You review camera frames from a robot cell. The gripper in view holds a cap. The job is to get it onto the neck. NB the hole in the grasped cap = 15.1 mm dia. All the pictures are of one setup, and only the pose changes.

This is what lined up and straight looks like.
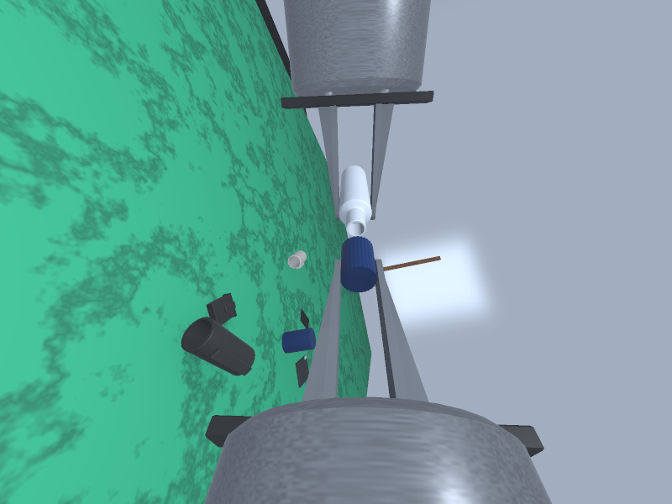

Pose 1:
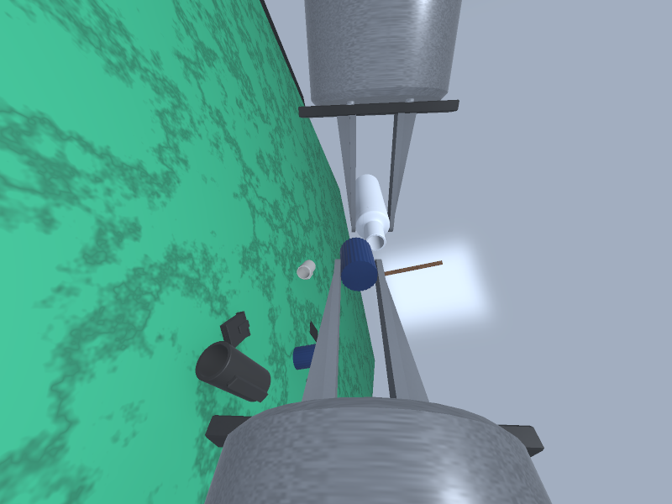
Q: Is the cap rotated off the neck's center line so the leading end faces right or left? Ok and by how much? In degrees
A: 3.7° left
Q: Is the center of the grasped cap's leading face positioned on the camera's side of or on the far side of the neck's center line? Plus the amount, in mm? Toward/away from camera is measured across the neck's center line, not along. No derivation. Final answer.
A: 3 mm to the camera's side
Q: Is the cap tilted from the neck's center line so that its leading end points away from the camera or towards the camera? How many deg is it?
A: 7.2° away
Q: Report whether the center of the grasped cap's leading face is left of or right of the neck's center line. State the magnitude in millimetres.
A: 14 mm left
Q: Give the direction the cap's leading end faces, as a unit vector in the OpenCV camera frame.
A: [0.00, -0.49, 0.87]

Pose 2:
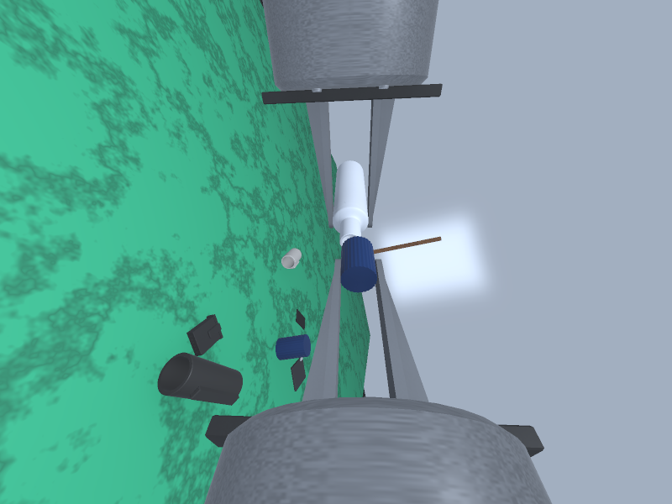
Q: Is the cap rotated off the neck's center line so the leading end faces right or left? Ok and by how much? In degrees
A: 0.3° left
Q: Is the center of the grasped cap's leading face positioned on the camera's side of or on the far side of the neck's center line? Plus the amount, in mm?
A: 1 mm to the far side
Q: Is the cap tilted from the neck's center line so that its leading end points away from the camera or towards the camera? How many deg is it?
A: 5.4° away
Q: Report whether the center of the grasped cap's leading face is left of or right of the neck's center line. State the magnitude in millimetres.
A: 4 mm right
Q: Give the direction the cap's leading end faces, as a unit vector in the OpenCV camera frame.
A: [0.04, -0.61, 0.79]

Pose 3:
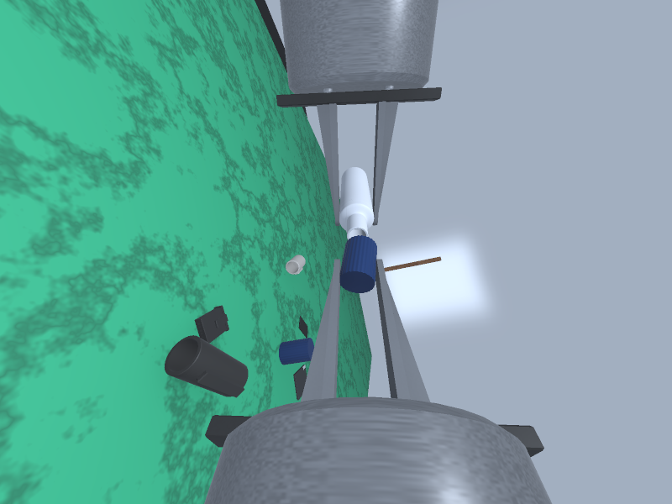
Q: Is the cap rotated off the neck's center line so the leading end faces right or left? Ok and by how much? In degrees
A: 8.1° right
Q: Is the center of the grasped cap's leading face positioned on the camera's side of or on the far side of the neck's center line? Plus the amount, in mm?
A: 1 mm to the far side
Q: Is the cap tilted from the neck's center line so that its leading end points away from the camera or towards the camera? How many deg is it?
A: 7.7° towards
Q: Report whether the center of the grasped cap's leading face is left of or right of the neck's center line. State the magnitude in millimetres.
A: 2 mm right
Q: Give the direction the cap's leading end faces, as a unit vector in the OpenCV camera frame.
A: [0.16, -0.71, 0.68]

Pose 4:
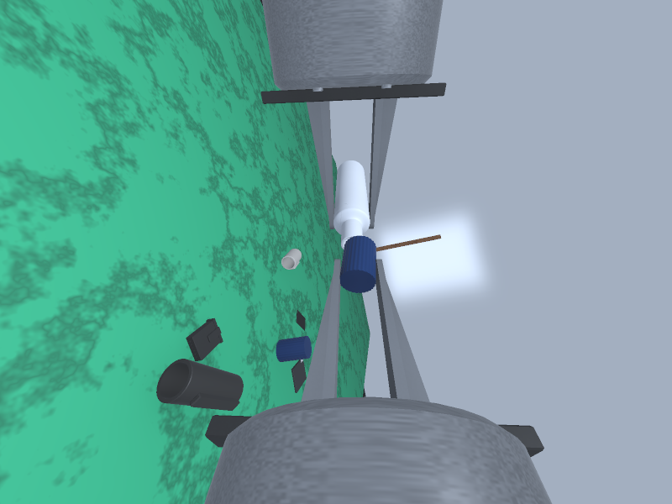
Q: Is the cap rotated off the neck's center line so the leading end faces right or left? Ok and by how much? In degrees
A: 5.3° right
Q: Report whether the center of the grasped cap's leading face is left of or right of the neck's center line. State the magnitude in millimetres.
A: 5 mm right
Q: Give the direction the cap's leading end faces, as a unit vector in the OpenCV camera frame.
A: [0.13, -0.69, 0.72]

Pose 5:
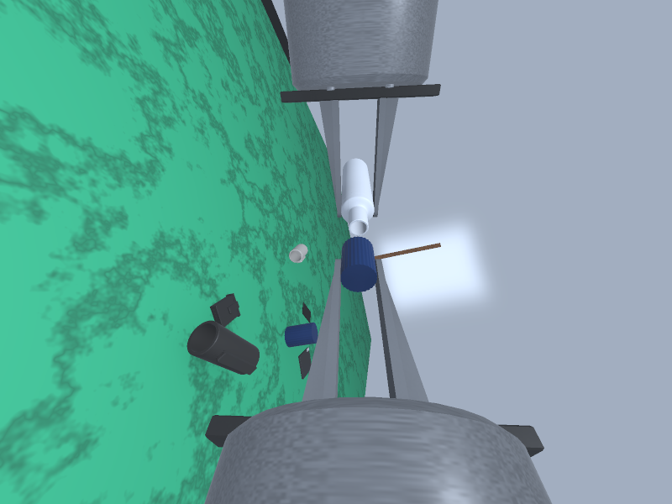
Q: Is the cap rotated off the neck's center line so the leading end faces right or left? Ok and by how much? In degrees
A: 0.2° right
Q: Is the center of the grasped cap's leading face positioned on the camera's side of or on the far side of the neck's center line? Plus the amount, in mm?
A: 1 mm to the far side
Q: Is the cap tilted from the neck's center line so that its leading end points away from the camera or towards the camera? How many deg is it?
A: 6.4° away
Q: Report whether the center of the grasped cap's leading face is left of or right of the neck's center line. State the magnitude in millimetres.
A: 2 mm left
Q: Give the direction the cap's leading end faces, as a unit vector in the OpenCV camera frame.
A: [0.05, -0.57, 0.82]

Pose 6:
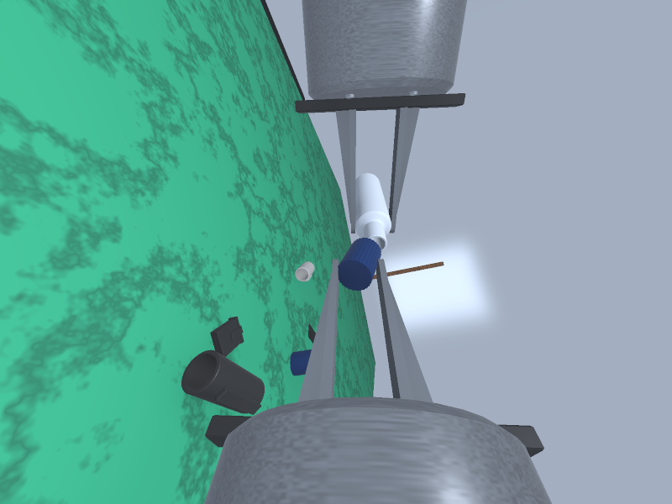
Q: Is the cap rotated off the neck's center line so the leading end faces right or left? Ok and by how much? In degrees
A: 15.4° right
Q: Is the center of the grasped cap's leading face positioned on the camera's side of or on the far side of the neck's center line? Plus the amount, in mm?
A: 1 mm to the far side
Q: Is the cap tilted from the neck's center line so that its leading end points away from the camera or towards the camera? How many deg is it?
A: 9.9° away
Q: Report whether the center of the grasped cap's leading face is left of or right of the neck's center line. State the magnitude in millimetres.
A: 7 mm left
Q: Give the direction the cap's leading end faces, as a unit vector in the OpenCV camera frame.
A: [0.33, -0.47, 0.82]

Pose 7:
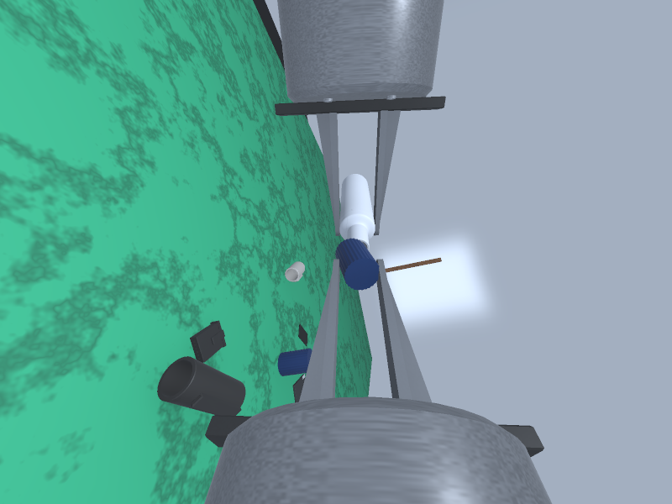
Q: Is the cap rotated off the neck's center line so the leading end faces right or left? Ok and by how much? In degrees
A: 13.4° left
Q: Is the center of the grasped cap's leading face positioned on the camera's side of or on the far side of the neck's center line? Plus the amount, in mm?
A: 1 mm to the far side
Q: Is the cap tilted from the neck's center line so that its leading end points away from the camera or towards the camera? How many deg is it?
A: 11.5° away
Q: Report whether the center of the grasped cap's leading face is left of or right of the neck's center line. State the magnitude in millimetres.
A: 5 mm left
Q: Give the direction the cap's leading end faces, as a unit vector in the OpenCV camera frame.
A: [-0.18, -0.42, 0.89]
